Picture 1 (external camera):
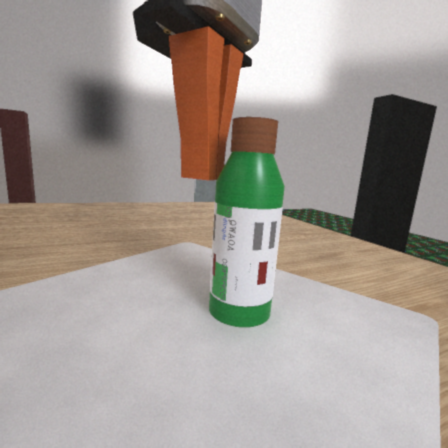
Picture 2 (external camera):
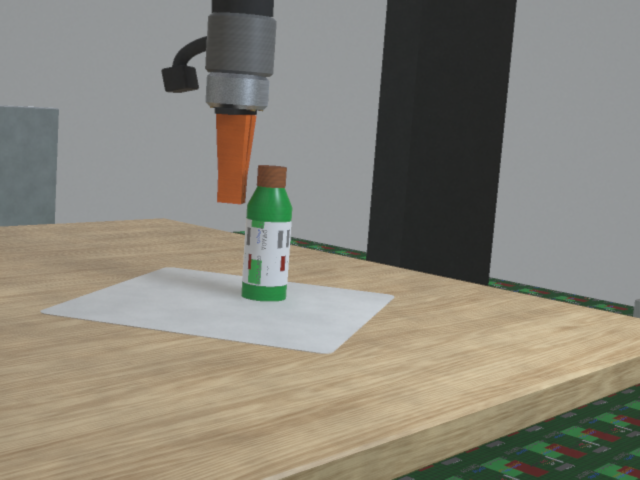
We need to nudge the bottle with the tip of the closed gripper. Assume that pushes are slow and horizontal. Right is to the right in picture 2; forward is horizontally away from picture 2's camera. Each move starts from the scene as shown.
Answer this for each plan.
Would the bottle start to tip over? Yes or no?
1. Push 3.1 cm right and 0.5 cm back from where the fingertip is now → Yes
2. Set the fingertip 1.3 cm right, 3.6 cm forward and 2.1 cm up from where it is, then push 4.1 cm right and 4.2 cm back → Yes
